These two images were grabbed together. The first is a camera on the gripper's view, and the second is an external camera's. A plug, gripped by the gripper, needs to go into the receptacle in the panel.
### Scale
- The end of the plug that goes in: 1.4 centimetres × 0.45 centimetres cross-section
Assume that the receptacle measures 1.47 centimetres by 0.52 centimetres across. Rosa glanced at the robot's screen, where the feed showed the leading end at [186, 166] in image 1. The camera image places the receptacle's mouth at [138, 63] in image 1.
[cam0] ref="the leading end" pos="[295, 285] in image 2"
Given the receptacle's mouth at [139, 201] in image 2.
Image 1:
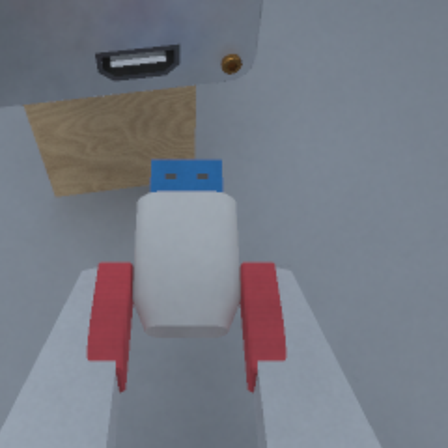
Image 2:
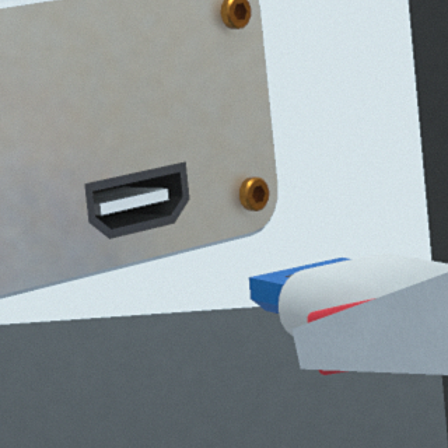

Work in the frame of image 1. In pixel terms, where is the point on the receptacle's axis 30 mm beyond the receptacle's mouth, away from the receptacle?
[158, 177]
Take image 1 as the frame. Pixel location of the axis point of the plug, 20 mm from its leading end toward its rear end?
[186, 252]
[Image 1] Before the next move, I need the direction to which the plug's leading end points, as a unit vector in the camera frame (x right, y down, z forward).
[0.00, -0.87, 0.50]
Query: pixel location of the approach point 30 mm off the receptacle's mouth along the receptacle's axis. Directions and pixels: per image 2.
[312, 210]
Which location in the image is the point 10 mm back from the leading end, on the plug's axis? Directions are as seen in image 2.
[346, 295]
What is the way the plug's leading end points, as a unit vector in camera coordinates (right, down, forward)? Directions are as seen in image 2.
[-0.58, -0.11, 0.81]
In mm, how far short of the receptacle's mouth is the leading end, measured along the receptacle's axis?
19.3 mm
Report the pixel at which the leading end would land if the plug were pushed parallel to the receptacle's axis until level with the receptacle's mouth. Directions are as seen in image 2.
[187, 276]
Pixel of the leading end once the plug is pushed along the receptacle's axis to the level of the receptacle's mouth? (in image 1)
[172, 99]
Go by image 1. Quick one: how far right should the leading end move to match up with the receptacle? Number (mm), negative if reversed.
-5.6
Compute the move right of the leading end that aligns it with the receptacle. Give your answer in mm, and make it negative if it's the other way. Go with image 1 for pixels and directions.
-5.6
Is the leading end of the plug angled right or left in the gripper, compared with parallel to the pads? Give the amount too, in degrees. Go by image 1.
0°
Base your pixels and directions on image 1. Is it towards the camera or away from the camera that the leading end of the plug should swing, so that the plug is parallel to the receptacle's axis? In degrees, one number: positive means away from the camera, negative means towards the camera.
1
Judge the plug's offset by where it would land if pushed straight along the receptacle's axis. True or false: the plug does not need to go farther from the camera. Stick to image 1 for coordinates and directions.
True
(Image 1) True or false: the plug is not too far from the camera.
False
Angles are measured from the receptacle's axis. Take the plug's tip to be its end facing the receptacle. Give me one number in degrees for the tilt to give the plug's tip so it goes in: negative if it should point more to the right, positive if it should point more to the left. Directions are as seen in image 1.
+9°
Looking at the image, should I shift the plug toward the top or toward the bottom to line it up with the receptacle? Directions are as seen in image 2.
Shift it toward the top of the image.
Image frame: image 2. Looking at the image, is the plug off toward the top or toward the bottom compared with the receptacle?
It's off toward the bottom of the image.
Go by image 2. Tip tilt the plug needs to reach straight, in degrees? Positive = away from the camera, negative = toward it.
-8°
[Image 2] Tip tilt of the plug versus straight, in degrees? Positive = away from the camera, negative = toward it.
+8°
